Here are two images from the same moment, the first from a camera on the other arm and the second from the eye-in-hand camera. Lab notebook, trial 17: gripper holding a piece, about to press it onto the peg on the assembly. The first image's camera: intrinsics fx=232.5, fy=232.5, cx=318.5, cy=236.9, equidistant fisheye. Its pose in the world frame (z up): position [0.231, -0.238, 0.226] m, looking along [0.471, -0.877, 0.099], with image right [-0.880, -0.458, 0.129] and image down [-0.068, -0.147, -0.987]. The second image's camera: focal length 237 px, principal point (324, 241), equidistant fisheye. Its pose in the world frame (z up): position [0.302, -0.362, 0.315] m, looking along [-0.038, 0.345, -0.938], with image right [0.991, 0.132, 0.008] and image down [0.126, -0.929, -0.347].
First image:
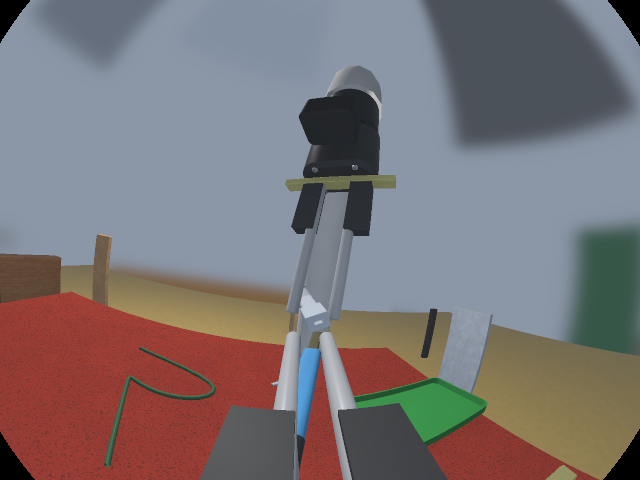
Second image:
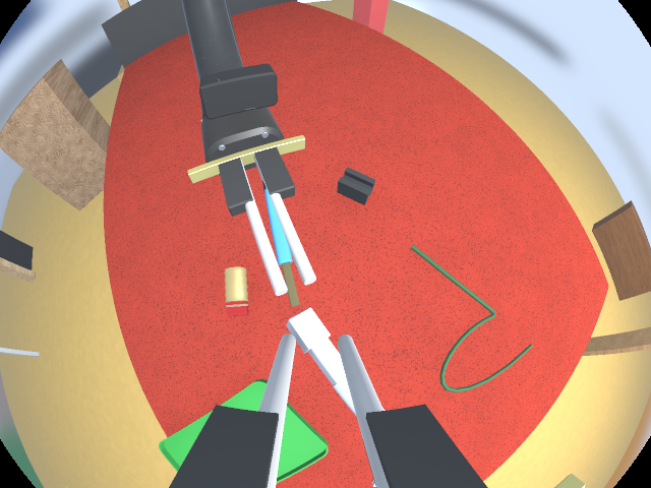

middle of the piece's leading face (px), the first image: (318, 322)
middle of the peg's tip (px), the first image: (317, 332)
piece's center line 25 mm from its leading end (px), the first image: (309, 308)
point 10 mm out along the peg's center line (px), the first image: (318, 326)
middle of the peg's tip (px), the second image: (295, 305)
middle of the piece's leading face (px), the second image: (298, 316)
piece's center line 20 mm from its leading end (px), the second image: (320, 347)
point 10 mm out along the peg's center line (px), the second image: (300, 323)
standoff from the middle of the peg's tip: 6.6 mm
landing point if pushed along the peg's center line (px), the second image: (295, 304)
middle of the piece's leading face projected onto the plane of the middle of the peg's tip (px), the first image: (317, 326)
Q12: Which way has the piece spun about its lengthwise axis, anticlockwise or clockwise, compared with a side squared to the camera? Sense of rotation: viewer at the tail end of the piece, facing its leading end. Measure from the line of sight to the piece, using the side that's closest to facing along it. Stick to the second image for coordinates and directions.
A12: clockwise
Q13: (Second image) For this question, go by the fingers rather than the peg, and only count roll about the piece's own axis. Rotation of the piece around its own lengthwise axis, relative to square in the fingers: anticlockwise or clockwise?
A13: clockwise
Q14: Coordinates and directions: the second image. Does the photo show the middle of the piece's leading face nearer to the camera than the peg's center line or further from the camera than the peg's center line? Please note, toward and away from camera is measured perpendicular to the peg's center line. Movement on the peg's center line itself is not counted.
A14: nearer
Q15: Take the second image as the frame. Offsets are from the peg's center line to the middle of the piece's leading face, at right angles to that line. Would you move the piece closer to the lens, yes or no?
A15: No
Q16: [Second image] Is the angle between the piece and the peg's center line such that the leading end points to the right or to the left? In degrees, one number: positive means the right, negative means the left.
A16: -19
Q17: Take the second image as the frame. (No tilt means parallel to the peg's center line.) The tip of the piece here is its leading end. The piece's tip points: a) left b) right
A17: a
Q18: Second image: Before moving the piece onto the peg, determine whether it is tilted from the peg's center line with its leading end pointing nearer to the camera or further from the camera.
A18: further
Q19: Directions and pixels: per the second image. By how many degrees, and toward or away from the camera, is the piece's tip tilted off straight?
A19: 3 degrees, away from the camera.
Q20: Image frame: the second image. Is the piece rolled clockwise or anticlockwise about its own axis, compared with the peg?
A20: clockwise
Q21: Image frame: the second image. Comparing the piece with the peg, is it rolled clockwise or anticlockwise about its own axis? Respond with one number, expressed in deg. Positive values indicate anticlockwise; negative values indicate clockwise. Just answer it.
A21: -16
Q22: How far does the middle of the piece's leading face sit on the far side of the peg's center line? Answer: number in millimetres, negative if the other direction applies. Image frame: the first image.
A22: -3.9
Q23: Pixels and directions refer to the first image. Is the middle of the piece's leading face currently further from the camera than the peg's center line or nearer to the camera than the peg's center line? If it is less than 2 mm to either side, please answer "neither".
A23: nearer
